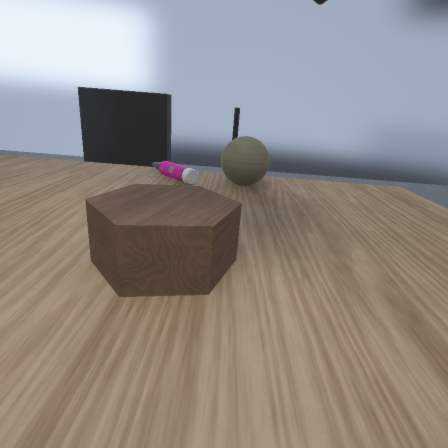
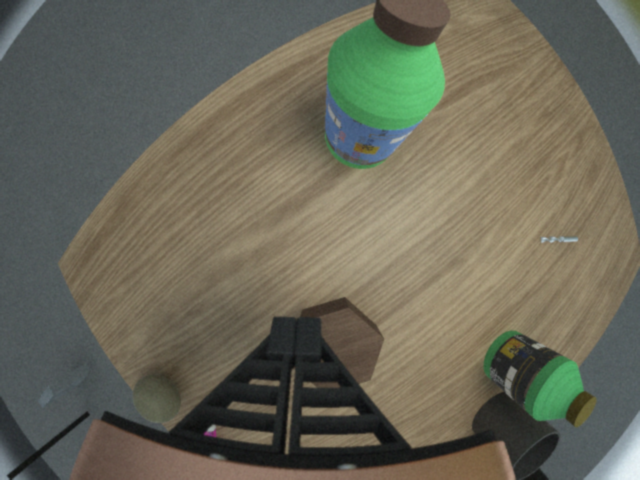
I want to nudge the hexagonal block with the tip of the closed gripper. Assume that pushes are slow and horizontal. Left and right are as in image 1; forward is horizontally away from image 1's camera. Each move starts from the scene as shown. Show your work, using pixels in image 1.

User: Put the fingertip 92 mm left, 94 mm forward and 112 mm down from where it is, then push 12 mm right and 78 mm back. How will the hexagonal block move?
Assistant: Center of mass: [166, 231]
Path: [145, 192] to [133, 230]
Looking along the push, its line passes 18 mm right of the center of mass.
Pushing on the right turns it counterclockwise.
Answer: It slides, and turns counterclockwise by about 35° (seen from above).

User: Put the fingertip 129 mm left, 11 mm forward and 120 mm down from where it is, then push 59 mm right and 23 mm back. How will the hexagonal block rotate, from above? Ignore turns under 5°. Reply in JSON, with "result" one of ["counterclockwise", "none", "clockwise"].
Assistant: Center of mass: [166, 231]
Path: [37, 241] to [136, 270]
Looking along the push, its line passes 33 mm right of the center of mass.
Pushing on the right turns it counterclockwise.
Answer: {"result": "counterclockwise"}
